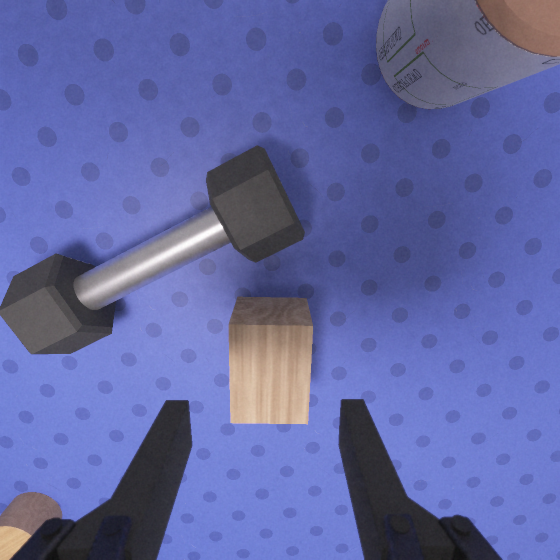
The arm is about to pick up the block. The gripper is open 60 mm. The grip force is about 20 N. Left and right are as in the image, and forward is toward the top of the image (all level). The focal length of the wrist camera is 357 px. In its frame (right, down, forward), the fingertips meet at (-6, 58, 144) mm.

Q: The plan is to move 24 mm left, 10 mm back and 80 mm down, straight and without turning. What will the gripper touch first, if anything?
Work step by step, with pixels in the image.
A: Path of the gripper's tip: (265, 423) to (231, 351)
Height above the table: 118 mm to 38 mm
After 74 mm, a finger hits the block at (298, 340).
Answer: The block

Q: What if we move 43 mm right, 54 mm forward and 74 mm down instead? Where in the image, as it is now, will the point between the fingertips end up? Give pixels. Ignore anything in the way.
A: (344, 253)

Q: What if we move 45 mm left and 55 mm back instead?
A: (166, 527)

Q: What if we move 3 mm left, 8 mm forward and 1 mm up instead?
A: (257, 409)
